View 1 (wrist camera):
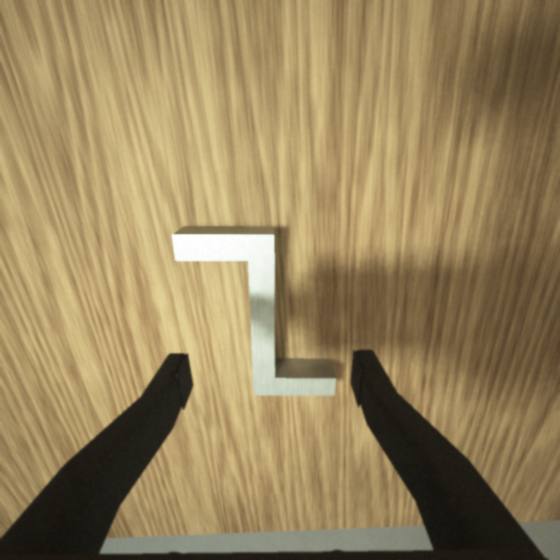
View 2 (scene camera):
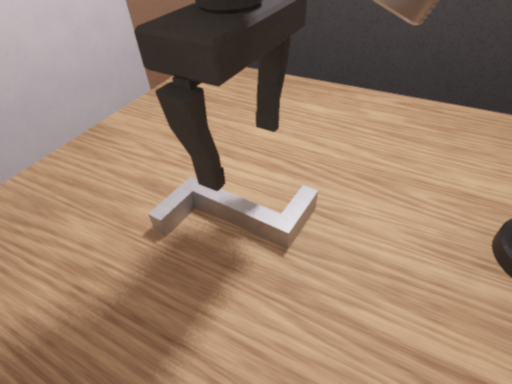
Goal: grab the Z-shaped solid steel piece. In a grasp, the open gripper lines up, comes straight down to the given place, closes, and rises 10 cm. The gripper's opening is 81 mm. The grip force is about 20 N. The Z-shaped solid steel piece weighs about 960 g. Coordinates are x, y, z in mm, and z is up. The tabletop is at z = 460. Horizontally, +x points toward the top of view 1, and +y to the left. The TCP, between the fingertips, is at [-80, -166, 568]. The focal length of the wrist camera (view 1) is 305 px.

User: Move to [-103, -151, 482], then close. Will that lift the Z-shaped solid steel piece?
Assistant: Yes.

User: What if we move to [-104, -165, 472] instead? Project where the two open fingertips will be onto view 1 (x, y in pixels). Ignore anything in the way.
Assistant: [224, 317] and [322, 315]

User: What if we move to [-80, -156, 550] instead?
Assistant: [181, 349] and [326, 346]

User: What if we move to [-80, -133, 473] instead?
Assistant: [181, 291] and [283, 289]

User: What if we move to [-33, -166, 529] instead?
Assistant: [200, 256] and [344, 253]

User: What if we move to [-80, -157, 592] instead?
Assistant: [156, 406] and [344, 403]

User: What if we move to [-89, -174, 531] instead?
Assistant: [221, 342] and [351, 340]

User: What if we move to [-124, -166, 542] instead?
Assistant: [209, 398] and [336, 396]

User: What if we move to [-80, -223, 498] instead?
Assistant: [297, 305] and [410, 303]
